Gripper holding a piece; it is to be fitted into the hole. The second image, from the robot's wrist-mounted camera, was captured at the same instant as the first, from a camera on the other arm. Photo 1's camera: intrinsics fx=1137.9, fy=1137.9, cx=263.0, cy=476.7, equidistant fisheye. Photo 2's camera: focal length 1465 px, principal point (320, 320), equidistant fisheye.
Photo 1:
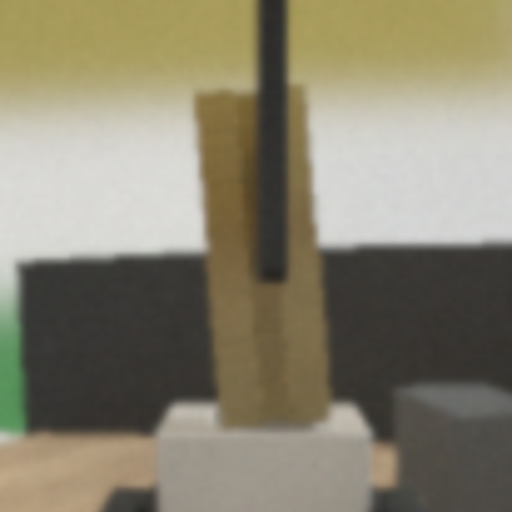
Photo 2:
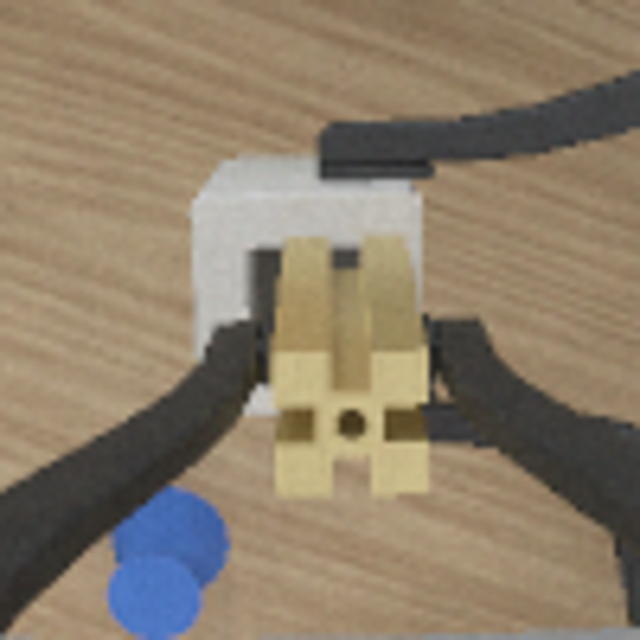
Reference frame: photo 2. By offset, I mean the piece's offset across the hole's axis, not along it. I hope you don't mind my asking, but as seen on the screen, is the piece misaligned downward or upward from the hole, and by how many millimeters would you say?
Upward, 1.9 mm

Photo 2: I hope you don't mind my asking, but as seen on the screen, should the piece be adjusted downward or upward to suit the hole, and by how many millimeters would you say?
Downward, 1.9 mm

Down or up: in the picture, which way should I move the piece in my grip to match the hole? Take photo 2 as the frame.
down

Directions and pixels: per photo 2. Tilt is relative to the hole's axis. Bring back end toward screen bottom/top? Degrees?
Toward screen top, 5°

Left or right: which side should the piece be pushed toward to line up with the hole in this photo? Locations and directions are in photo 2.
left

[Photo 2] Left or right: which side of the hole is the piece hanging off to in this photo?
right
